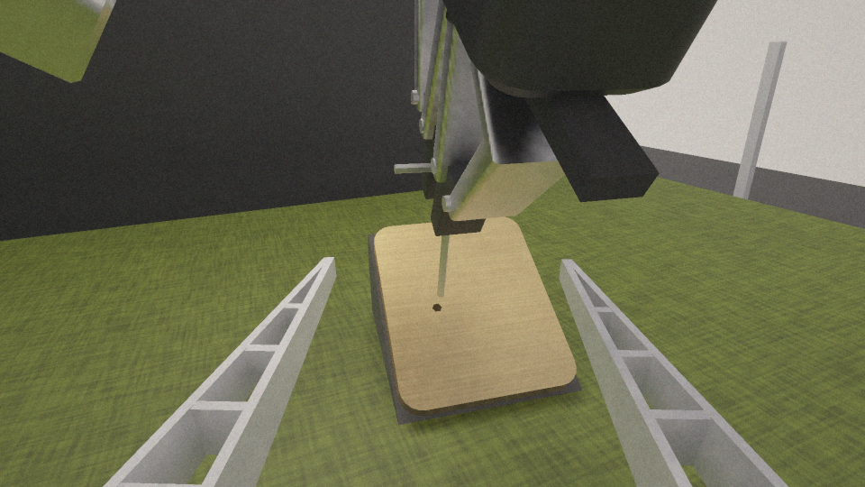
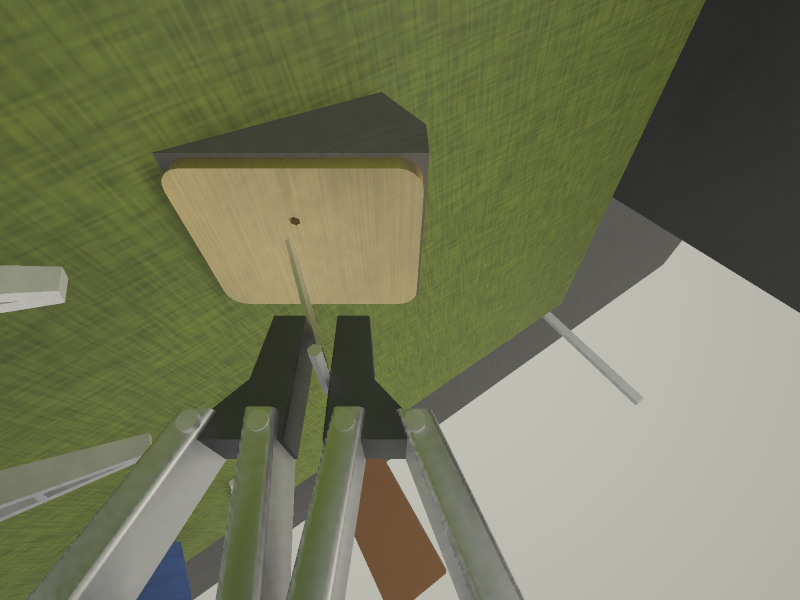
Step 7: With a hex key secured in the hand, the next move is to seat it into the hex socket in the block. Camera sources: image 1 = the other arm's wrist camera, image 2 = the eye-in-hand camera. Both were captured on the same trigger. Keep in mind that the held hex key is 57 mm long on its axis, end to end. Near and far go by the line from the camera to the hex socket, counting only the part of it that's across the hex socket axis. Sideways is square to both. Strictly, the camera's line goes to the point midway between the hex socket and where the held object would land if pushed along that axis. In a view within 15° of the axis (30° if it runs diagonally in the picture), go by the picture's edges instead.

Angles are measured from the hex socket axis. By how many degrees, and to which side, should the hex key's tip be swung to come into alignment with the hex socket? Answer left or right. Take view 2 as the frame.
19 degrees, right
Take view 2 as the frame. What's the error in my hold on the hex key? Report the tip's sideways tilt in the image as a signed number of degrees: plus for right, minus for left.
-19°
